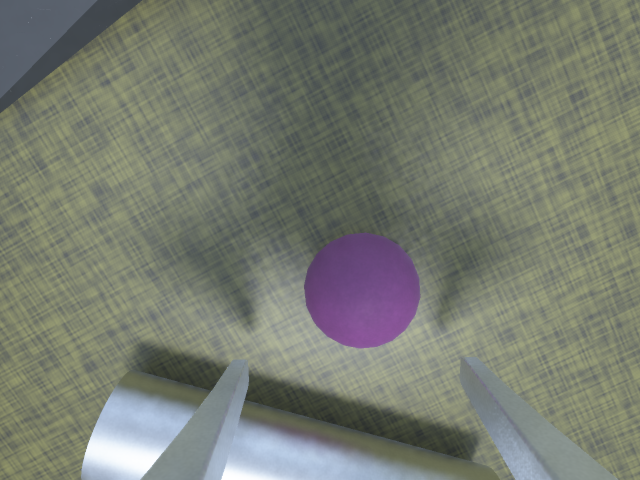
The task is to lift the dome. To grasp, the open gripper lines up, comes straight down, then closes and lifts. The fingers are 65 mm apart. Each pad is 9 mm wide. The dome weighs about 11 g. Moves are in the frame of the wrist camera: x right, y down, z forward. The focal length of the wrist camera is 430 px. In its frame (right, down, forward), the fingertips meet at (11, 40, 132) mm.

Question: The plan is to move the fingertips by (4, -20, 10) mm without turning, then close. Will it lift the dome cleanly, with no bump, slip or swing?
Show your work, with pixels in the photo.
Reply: Open fingertips: (266, 301) and (463, 299)
Their height above the table: 13 mm
Way in: clear.
The fingers overlap it by 7 mm from their tips.
They meet a corner or a slope.
That's too steep for friction to hold.
Answer: No
